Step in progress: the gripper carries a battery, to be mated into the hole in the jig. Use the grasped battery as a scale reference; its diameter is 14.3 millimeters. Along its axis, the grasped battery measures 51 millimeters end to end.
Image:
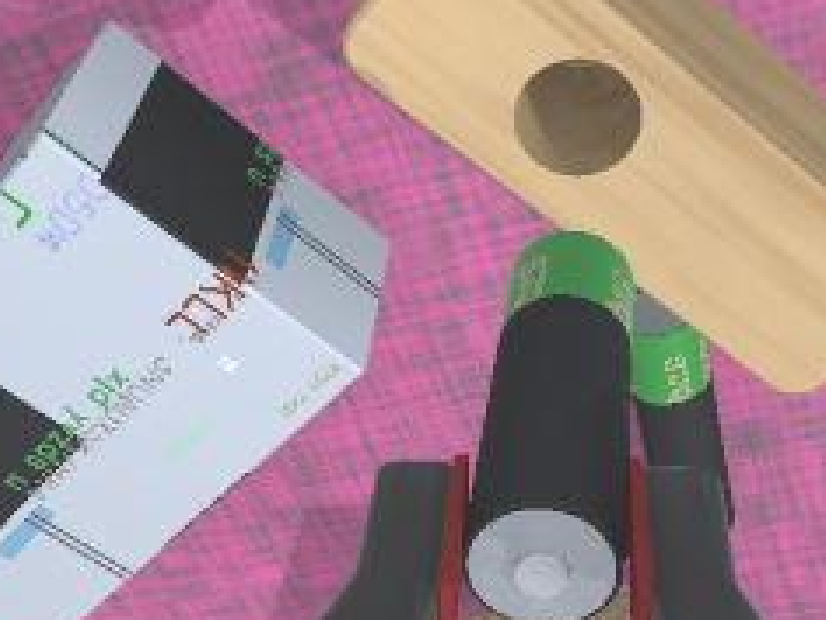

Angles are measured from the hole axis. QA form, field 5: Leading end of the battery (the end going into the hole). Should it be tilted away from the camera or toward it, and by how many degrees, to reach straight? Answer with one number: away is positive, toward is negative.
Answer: -5.3°
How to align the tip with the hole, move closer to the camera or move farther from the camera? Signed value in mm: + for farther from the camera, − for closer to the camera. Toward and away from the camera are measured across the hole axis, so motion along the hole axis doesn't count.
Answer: -2.9
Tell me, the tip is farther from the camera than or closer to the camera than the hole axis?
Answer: Farther
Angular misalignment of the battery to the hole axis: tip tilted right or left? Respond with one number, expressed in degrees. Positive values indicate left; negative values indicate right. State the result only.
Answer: -2.2
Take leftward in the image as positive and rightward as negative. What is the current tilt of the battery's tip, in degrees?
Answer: -2.2°
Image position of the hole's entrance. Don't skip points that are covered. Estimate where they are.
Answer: (578, 119)
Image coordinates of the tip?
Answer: (572, 285)
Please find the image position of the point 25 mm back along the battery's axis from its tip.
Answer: (559, 407)
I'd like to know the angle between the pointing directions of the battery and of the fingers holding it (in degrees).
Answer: 5.4
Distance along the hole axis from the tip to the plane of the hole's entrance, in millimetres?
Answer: 34.0 mm
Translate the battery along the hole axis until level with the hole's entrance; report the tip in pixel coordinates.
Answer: (576, 139)
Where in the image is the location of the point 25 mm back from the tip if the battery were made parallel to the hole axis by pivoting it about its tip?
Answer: (568, 426)
